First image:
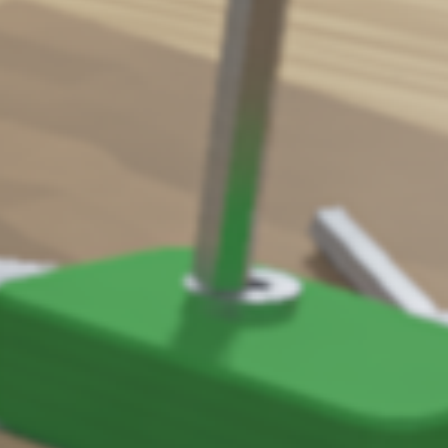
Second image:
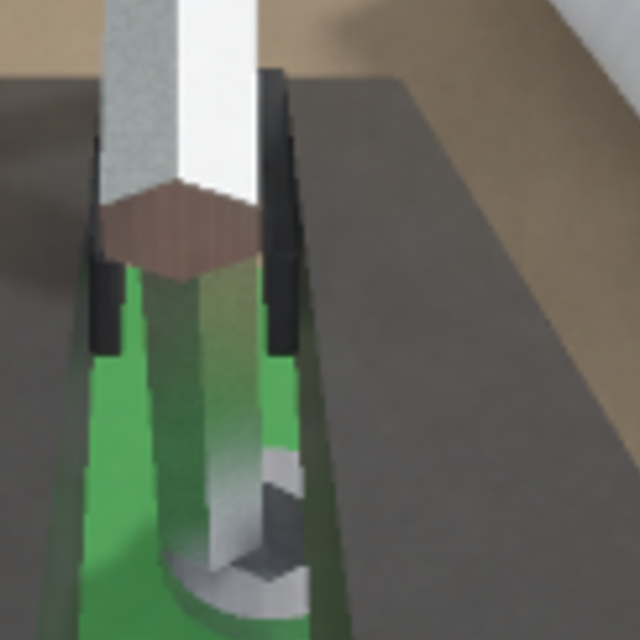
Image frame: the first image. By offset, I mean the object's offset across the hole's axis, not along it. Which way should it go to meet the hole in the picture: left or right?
Right

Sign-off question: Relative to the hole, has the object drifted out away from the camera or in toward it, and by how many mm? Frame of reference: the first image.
In toward the camera, 2.4 mm

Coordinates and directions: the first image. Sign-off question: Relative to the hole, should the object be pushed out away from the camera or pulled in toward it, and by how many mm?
Out away from the camera, 2.4 mm

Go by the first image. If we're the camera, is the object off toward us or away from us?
toward us

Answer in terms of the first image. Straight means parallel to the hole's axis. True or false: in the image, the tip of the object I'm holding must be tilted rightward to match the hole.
True

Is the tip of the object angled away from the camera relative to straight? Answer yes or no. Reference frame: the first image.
yes

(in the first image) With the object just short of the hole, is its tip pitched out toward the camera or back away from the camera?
Back away from the camera

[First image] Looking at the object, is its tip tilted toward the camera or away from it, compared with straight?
away
